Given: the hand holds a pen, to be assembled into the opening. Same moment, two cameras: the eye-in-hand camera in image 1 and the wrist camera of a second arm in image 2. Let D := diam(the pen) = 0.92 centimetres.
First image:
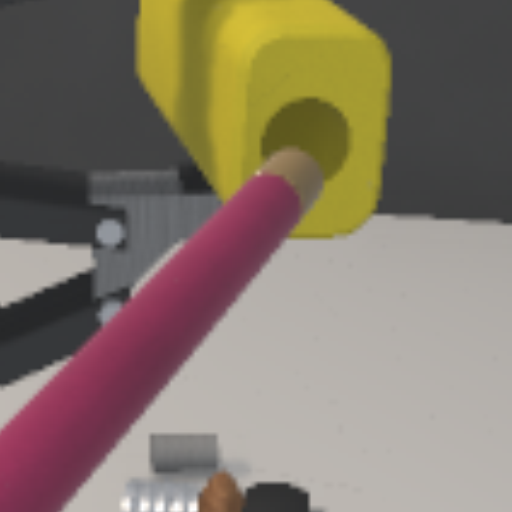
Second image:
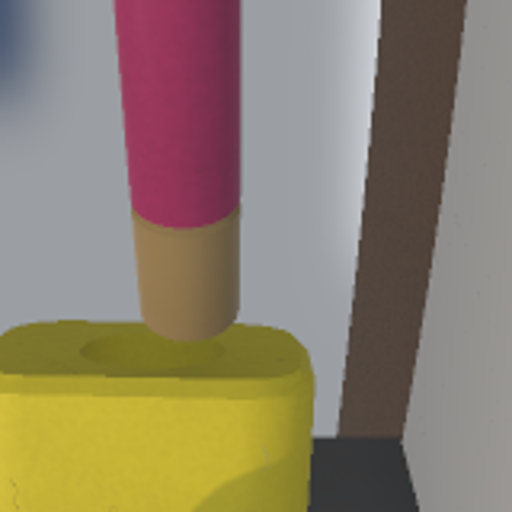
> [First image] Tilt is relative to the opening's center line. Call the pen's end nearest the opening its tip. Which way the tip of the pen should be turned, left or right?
It should be turned to the left.

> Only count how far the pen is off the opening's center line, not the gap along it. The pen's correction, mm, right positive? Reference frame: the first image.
3 mm

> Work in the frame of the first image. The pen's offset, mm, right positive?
-3 mm

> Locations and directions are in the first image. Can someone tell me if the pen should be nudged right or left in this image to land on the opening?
It should be nudged right.

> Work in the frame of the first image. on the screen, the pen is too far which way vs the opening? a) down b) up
a

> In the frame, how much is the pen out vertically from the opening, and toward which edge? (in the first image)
4 mm, toward the bottom edge

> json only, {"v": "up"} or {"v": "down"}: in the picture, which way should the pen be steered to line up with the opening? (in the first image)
{"v": "up"}
